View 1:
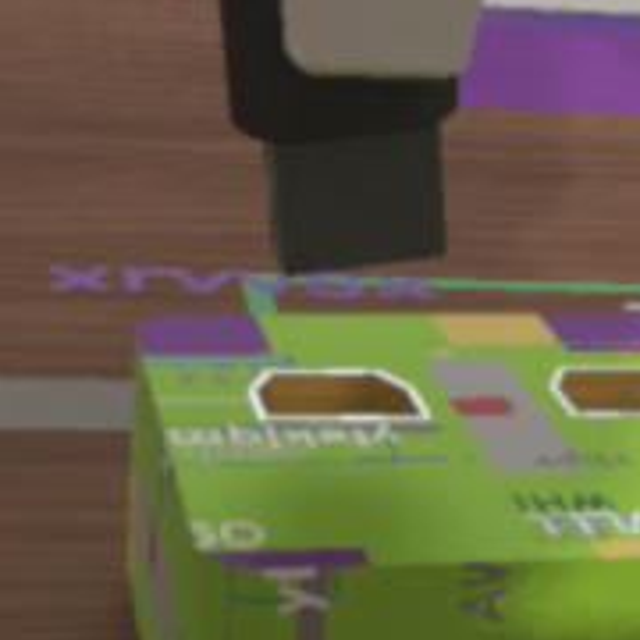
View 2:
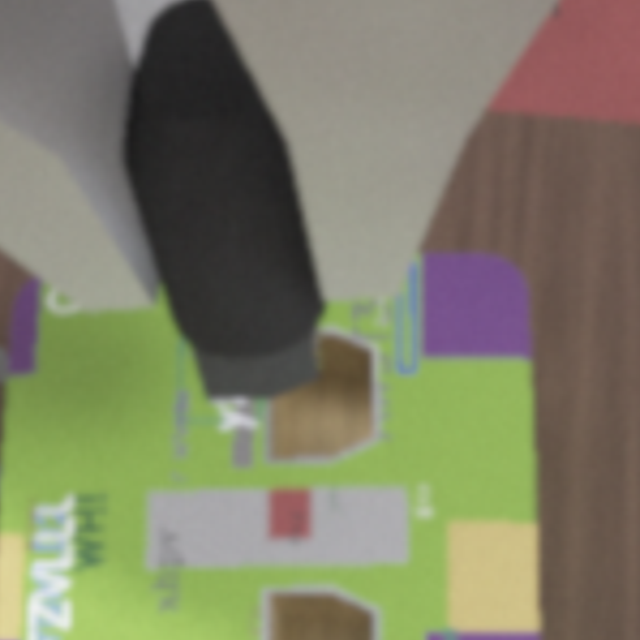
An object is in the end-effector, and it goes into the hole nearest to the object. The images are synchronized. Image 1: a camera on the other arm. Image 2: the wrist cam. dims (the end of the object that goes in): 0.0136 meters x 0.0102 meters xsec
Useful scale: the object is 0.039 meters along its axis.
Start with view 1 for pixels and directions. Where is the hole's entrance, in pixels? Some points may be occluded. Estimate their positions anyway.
(334, 394)
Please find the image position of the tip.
(354, 249)
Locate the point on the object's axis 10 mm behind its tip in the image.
(345, 134)
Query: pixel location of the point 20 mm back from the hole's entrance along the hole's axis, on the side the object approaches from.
(349, 176)
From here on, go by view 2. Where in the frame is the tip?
(265, 337)
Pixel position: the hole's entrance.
(322, 394)
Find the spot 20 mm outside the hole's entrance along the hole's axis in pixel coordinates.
(306, 314)
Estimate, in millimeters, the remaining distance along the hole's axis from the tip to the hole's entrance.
14.9 mm
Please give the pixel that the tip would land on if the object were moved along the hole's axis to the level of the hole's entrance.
(280, 394)
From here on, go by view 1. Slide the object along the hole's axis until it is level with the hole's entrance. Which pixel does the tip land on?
(342, 412)
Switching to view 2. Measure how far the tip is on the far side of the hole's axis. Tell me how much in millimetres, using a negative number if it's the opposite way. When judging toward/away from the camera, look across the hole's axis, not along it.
1.0
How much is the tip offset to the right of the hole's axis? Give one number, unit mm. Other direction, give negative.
-4.1
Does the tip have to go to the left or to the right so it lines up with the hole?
Right
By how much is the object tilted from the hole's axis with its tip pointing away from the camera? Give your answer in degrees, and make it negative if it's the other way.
-8
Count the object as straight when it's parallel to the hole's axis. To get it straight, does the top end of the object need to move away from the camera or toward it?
Toward
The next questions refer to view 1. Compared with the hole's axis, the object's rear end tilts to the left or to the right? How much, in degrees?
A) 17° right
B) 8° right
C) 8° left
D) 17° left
C
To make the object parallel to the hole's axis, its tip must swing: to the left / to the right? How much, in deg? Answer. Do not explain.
Left, 8°
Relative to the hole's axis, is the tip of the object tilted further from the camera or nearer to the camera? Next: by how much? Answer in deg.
Further, 2°
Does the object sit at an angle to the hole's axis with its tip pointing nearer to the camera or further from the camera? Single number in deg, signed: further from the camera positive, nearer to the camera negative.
2
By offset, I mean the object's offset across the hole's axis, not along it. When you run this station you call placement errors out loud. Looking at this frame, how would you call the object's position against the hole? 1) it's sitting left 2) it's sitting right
2
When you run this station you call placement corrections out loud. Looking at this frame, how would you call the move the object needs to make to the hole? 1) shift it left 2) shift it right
1
